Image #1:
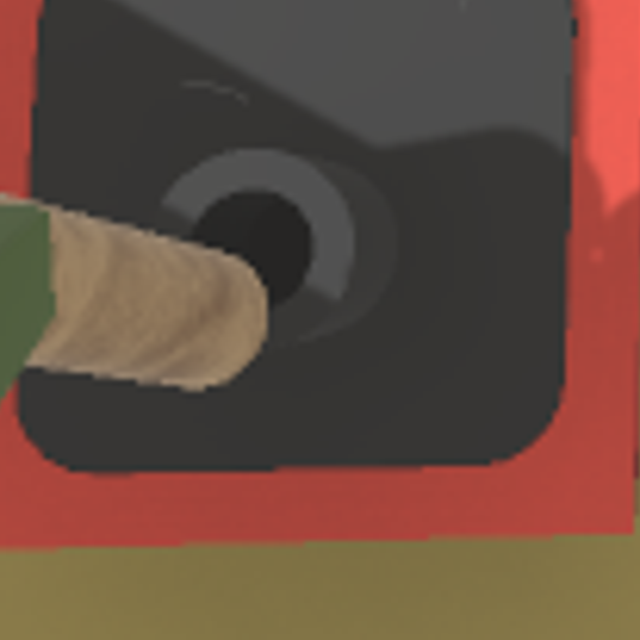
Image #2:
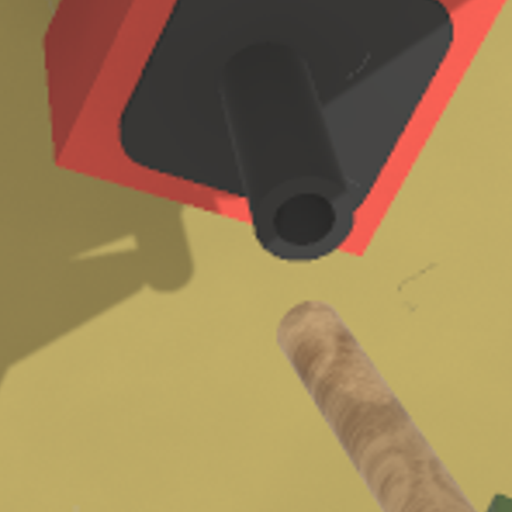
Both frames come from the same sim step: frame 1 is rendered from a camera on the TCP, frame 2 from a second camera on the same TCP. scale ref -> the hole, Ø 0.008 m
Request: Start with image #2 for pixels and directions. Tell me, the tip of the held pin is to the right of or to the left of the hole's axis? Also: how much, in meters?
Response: 0.0033 m left
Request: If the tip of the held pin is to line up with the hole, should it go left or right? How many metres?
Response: 0.0033 m right
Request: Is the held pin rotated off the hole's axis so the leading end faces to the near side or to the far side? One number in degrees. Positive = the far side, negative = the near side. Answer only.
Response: 5
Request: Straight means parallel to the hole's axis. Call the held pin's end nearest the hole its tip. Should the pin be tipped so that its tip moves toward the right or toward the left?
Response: Its tip should move toward the right.
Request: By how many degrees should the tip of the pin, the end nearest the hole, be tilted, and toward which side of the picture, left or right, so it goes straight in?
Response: 10° to the right
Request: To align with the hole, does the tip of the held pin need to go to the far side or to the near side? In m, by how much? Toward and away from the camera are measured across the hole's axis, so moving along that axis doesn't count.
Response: 0.0020 m to the far side
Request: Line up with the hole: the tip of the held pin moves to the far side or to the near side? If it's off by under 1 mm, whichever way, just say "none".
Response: far side
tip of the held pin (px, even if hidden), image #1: (204, 319)
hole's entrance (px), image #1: (250, 251)
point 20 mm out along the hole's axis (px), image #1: (209, 253)
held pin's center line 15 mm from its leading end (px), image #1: (117, 302)
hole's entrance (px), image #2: (304, 219)
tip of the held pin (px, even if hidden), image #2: (306, 327)
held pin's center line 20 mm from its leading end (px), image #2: (364, 415)
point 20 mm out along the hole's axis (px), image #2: (331, 312)
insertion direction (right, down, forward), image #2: [-0.25, -0.52, 0.81]
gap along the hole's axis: 0.0239 m
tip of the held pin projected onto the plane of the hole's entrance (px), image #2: (276, 214)
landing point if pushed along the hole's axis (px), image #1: (254, 310)
